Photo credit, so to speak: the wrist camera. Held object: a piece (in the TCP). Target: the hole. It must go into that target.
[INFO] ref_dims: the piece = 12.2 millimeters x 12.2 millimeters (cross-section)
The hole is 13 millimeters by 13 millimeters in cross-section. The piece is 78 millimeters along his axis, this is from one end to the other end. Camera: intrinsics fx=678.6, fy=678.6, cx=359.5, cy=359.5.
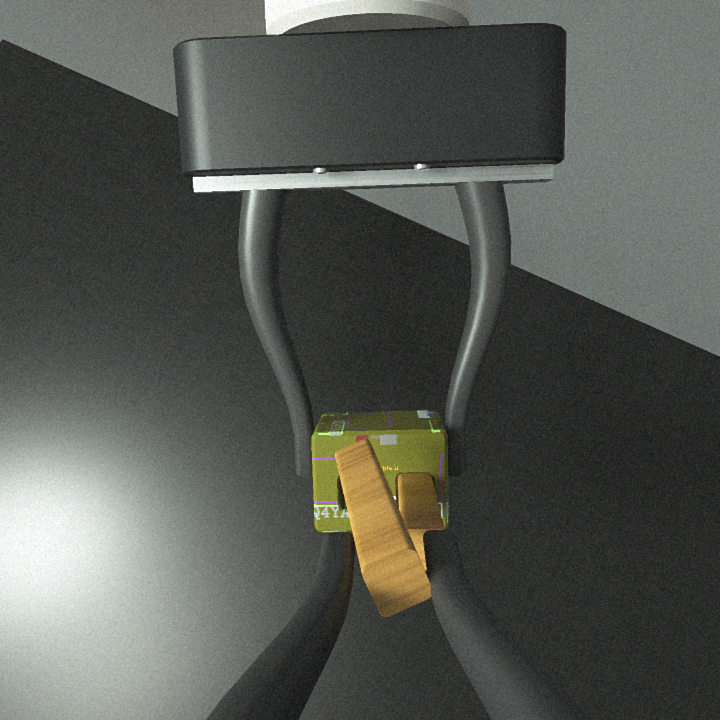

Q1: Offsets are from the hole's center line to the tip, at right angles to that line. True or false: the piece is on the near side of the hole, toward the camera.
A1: True
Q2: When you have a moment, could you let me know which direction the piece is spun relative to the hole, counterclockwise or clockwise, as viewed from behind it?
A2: Counterclockwise
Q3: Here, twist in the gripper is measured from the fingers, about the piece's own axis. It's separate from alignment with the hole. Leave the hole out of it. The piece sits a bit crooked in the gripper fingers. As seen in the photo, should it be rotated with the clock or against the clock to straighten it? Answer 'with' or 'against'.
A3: with
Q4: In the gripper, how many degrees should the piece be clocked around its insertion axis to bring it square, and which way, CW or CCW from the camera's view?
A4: 21.0° CW
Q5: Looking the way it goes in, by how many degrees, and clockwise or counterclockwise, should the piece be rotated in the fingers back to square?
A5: It should be rotated 21.0° clockwise back to square.
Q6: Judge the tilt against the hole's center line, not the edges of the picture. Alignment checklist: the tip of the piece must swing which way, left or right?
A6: right
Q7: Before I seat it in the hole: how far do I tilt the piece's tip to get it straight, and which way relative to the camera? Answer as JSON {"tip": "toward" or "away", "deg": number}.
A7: {"tip": "away", "deg": 2.7}
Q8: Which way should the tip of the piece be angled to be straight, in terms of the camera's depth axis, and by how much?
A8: Away from the camera, 2.7°
